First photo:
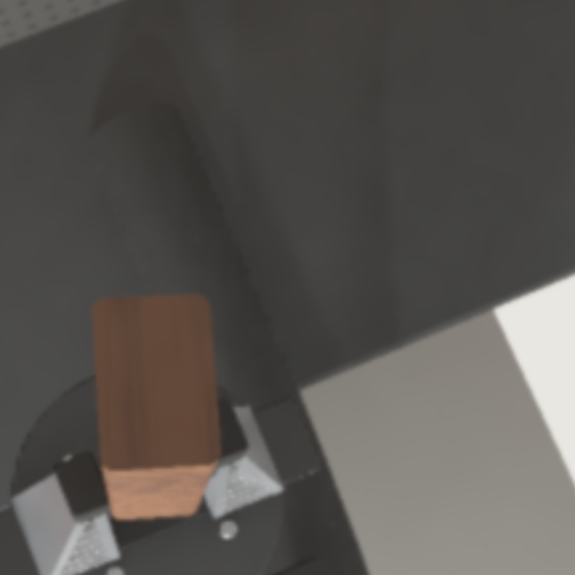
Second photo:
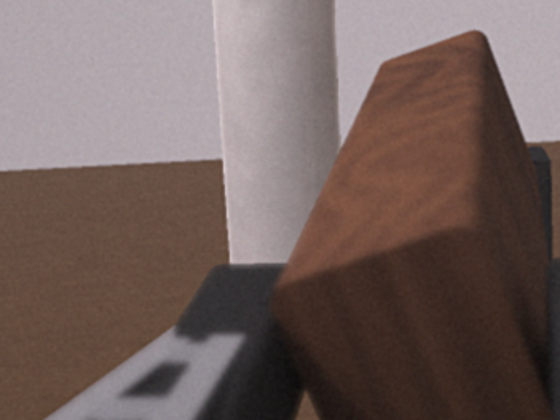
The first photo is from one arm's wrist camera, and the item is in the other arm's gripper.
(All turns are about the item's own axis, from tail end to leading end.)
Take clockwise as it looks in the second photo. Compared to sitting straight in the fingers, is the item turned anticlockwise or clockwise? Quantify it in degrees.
Anticlockwise, 18.3°

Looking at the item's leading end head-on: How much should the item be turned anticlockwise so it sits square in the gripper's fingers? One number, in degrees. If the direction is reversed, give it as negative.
18.3

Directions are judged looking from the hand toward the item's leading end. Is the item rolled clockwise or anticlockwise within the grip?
Anticlockwise

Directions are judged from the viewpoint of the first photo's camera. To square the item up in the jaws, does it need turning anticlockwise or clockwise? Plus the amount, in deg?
Anticlockwise, 18.3°

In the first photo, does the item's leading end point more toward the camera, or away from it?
Toward
